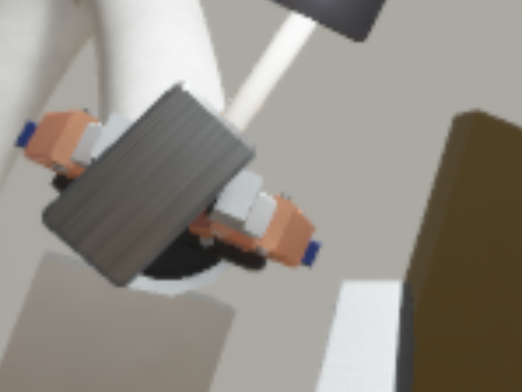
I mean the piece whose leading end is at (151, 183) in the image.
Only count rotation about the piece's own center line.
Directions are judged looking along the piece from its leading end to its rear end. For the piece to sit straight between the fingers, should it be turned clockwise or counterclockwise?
Counterclockwise

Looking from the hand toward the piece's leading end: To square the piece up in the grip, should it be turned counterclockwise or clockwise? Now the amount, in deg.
19° clockwise

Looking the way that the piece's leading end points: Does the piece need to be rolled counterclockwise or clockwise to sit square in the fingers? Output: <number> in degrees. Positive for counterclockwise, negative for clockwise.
-19

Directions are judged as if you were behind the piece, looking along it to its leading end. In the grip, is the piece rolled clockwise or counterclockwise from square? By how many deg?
19° counterclockwise
